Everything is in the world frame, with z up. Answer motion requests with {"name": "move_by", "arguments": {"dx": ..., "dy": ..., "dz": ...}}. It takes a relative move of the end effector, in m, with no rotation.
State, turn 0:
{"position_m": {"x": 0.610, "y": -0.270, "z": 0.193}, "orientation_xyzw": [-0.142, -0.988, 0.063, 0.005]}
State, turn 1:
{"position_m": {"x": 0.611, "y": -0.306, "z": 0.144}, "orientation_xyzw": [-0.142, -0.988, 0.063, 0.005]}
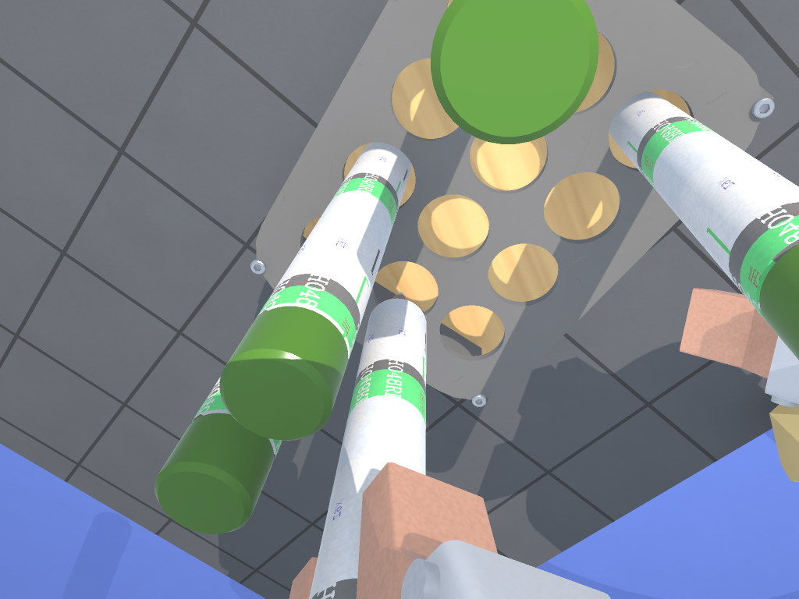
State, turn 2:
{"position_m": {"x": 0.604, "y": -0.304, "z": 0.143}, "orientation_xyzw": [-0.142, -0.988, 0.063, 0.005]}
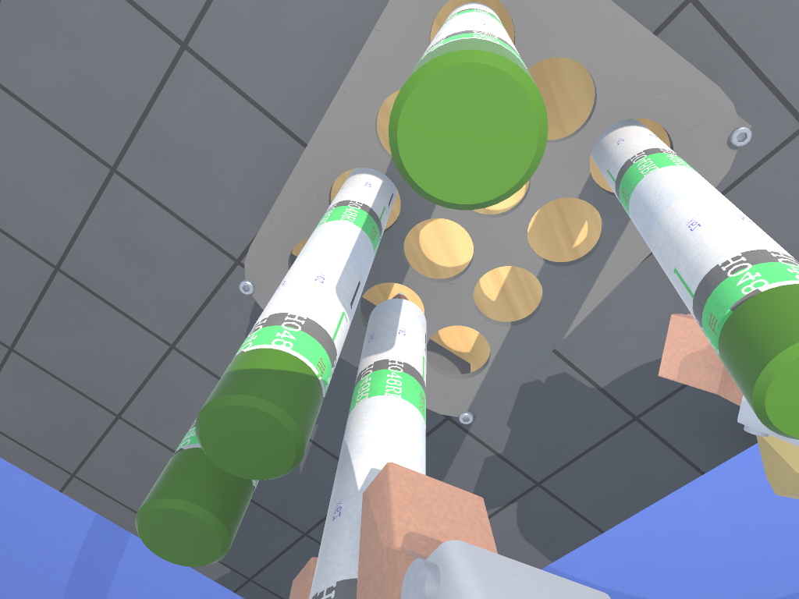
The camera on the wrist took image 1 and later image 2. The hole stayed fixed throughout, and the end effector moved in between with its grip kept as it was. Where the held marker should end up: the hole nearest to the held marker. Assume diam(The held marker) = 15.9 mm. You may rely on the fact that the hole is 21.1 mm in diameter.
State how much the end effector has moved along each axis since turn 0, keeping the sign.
{"x": -0.006, "y": -0.034, "z": -0.050}
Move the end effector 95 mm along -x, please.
{"name": "move_by", "arguments": {"dx": -0.095, "dy": 0.000, "dz": 0.000}}
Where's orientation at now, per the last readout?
[-0.142, -0.988, 0.063, 0.005]
